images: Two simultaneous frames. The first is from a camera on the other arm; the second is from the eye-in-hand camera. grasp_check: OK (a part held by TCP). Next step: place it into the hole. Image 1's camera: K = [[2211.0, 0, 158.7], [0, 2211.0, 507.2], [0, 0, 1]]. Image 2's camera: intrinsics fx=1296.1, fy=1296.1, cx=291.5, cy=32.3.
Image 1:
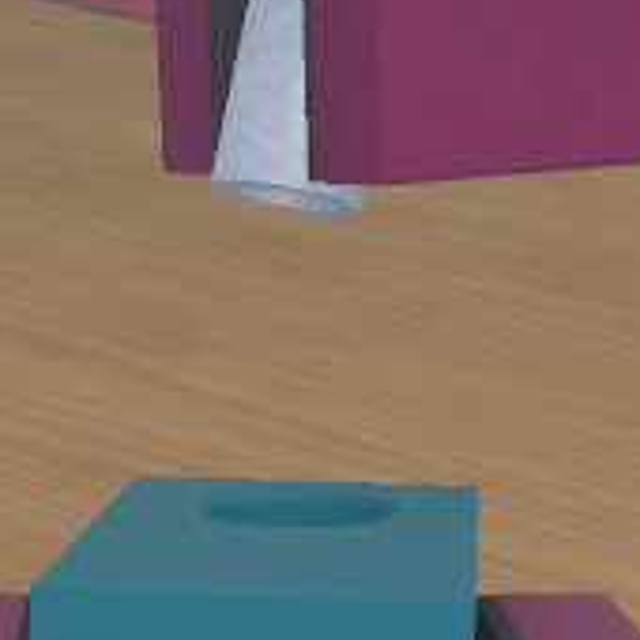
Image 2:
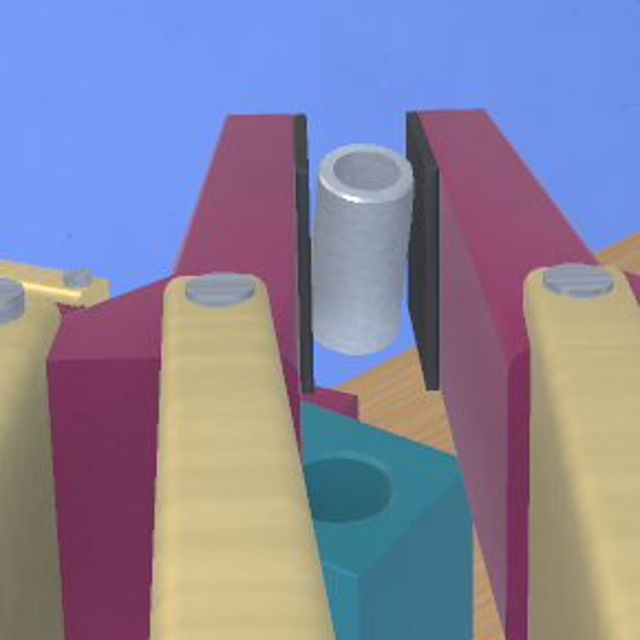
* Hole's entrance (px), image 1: [296, 507]
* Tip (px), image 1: [285, 198]
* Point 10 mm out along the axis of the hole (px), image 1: [299, 358]
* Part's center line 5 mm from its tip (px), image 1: [301, 124]
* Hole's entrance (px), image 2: [337, 484]
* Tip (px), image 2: [353, 322]
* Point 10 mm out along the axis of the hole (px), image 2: [335, 406]
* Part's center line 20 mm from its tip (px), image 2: [366, 174]
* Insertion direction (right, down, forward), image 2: [0.03, 0.97, 0.25]
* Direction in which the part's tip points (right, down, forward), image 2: [-0.05, 0.87, 0.50]
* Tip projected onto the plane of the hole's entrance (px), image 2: [355, 484]
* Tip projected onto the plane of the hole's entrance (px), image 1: [281, 502]
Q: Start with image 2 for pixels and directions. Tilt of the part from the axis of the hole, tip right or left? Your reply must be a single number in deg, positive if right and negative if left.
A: -5
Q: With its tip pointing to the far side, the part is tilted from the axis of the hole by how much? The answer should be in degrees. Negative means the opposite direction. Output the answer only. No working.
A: +15
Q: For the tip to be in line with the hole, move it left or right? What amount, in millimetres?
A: Left, 2 mm
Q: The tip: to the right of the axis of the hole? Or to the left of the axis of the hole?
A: Right
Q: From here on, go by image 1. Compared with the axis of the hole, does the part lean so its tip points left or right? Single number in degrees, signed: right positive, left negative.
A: -11
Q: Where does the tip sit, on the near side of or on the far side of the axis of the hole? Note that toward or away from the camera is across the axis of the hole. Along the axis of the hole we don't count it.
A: Far side
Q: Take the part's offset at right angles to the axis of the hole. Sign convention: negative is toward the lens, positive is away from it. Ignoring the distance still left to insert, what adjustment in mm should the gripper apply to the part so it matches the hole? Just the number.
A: -2
